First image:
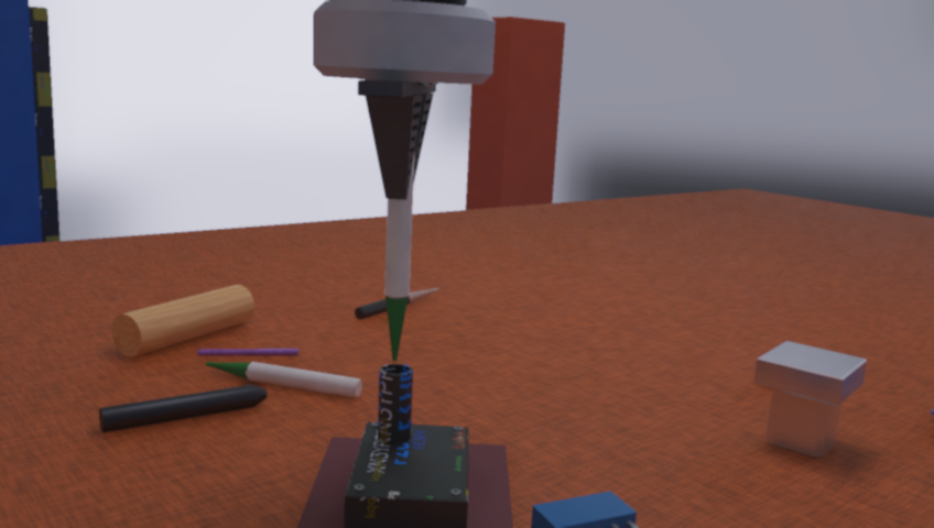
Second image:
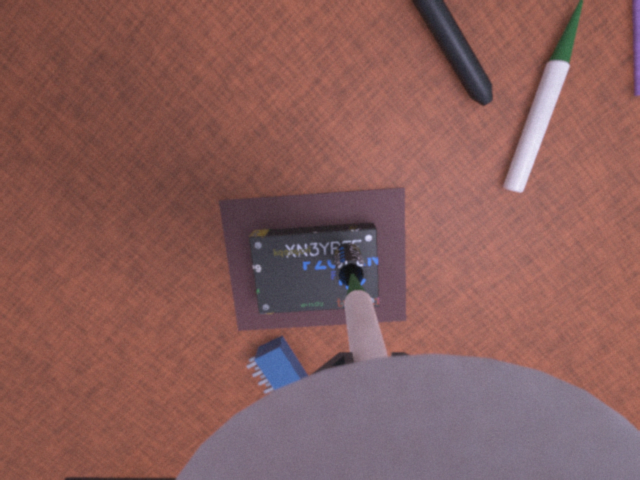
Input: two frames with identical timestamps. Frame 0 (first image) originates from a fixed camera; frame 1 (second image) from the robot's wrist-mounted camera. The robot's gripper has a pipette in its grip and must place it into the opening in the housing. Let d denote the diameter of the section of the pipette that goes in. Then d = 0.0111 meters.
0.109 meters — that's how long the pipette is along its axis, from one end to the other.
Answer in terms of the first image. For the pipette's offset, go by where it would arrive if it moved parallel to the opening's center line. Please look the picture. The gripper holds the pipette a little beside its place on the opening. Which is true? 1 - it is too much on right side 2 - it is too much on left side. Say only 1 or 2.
2

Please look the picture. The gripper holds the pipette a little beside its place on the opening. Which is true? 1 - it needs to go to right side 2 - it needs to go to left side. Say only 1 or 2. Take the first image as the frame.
1

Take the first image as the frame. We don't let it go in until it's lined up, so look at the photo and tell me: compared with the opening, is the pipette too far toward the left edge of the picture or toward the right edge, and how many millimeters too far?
Toward the left edge, 1 mm
